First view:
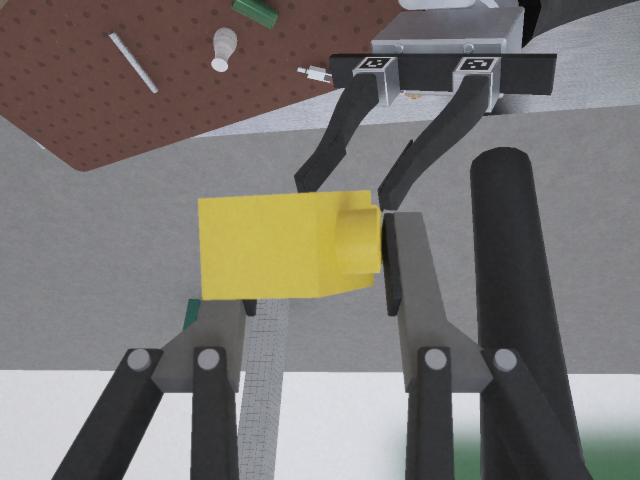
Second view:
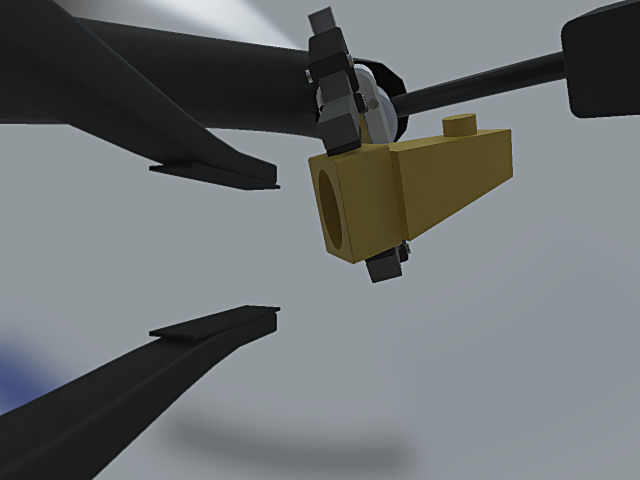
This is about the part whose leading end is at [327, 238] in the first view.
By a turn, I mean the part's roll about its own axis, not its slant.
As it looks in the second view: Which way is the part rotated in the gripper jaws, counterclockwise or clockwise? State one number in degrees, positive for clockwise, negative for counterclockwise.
2
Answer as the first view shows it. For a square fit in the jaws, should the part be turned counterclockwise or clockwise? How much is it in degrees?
2 degrees clockwise
